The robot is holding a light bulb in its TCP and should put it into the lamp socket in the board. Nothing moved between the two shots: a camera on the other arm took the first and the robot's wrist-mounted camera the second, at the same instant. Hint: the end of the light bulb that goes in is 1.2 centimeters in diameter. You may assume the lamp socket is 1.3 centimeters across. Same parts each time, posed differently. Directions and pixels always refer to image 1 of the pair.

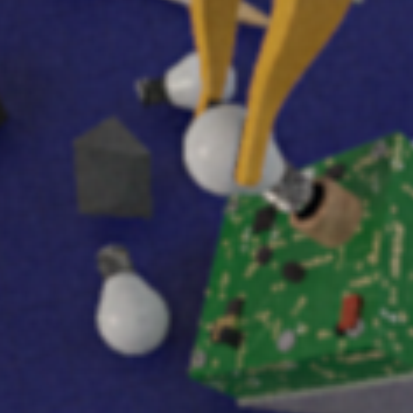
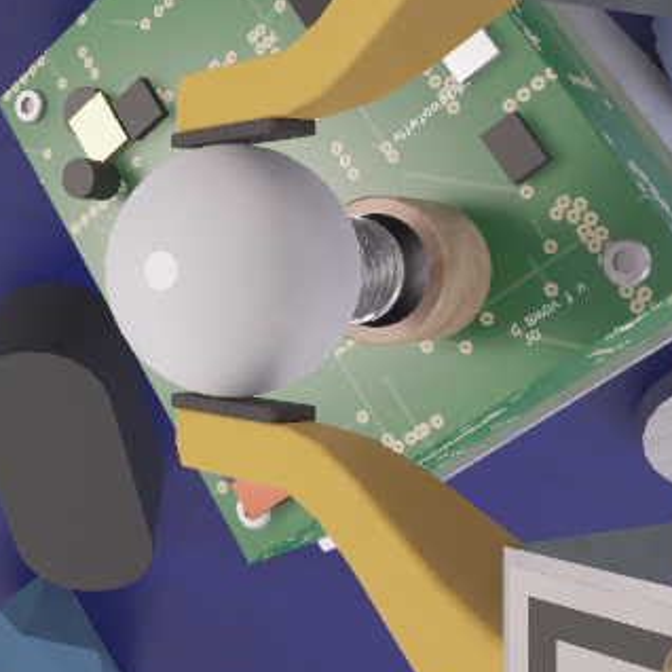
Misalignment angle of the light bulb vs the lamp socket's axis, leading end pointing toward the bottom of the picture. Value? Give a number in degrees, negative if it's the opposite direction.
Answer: 0

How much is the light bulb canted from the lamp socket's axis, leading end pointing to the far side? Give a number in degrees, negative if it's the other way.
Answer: 0

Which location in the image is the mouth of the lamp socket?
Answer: [309, 201]

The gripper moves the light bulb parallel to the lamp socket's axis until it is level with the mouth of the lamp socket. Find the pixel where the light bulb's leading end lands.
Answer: [309, 201]

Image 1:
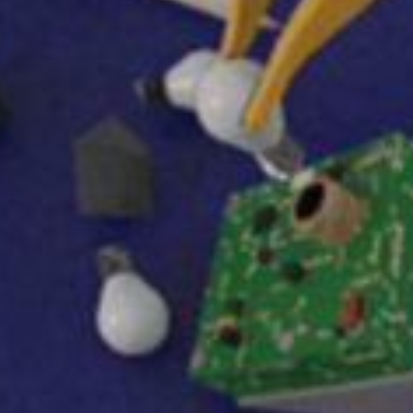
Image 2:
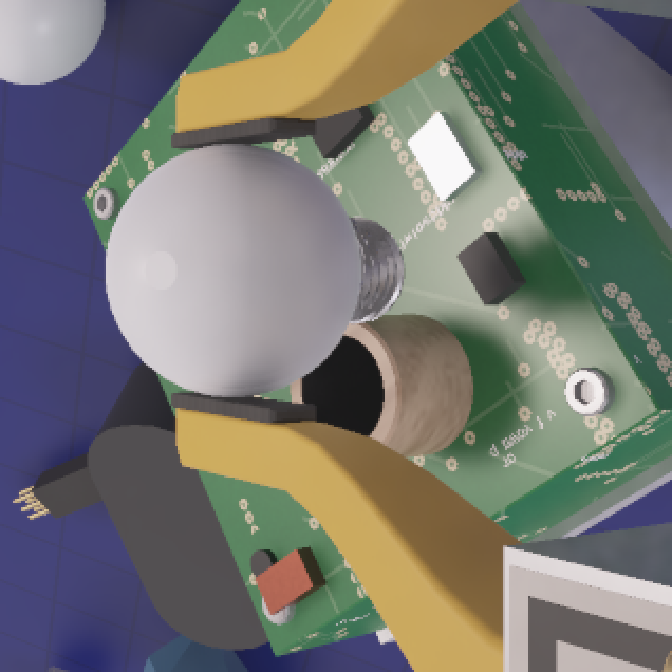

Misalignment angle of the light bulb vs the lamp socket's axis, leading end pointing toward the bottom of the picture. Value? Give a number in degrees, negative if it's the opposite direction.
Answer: 16

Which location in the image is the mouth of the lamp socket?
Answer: [309, 201]

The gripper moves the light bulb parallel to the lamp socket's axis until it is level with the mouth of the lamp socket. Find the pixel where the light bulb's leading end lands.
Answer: [297, 171]

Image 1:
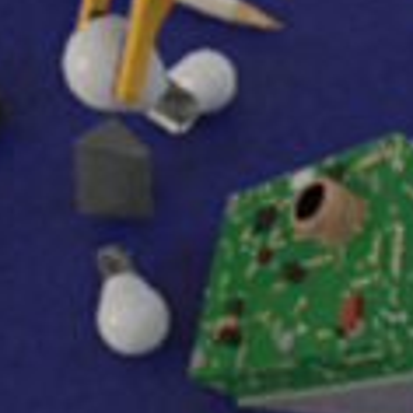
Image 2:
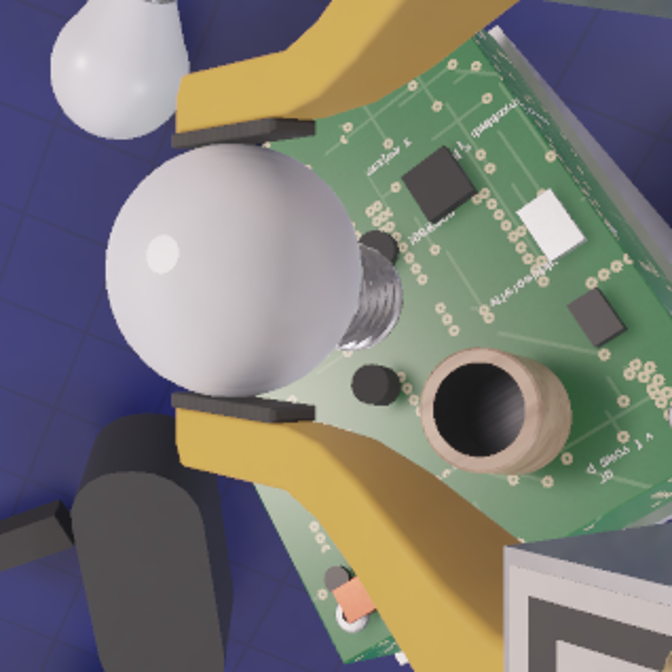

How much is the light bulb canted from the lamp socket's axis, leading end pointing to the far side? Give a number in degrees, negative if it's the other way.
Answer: 2

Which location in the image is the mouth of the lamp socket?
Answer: [309, 201]

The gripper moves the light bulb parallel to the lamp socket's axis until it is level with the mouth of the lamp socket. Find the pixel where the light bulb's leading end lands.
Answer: [296, 187]

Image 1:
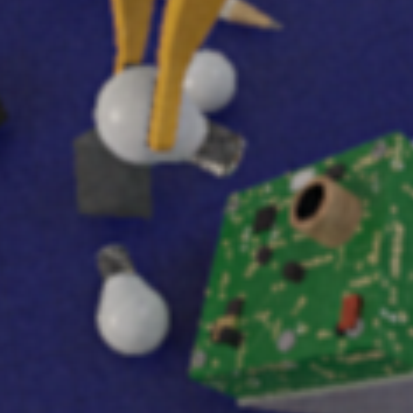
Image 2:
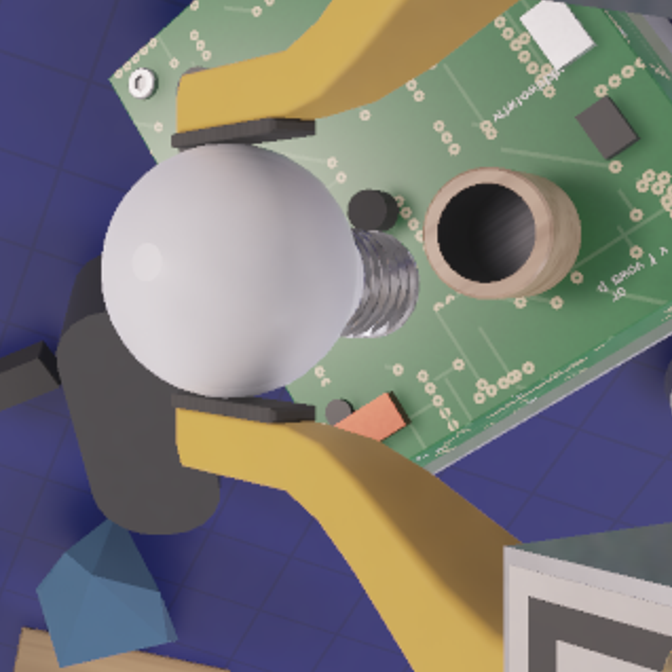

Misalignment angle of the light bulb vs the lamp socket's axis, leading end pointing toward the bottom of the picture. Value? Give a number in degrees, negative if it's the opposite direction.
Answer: -7

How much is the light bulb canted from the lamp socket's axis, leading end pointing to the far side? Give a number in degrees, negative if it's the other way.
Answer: -3

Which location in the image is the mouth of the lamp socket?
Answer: [309, 201]

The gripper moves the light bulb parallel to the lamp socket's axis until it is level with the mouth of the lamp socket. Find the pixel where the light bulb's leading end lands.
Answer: [318, 212]

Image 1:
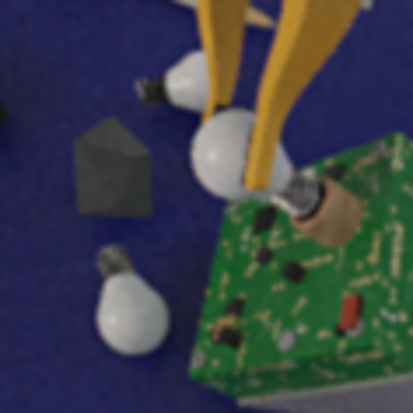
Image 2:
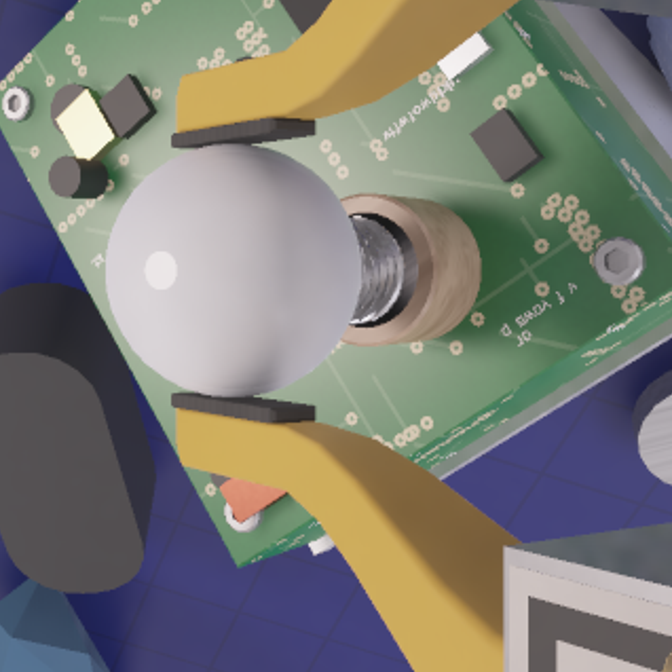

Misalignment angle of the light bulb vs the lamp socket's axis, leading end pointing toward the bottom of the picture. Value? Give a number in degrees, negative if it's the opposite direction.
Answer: 0

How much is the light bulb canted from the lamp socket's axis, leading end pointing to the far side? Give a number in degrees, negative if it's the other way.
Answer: 0

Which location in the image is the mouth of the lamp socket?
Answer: [309, 201]

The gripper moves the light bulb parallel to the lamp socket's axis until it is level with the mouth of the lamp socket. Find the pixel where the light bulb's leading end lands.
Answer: [309, 201]

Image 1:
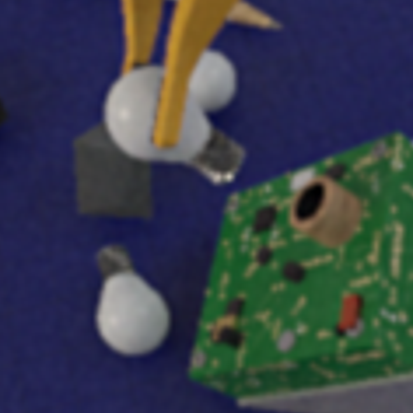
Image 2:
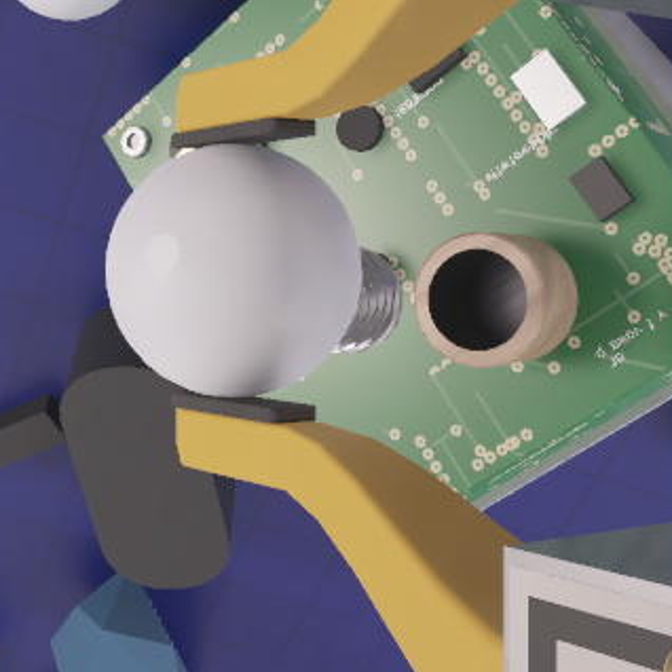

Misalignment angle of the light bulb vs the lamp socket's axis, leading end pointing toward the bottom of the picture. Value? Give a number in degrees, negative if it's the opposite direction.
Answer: 0

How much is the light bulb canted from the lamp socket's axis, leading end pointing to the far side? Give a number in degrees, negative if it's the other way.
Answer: -7

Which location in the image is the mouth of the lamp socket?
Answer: [309, 201]

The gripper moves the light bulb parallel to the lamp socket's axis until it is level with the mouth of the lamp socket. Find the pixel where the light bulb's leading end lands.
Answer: [303, 211]
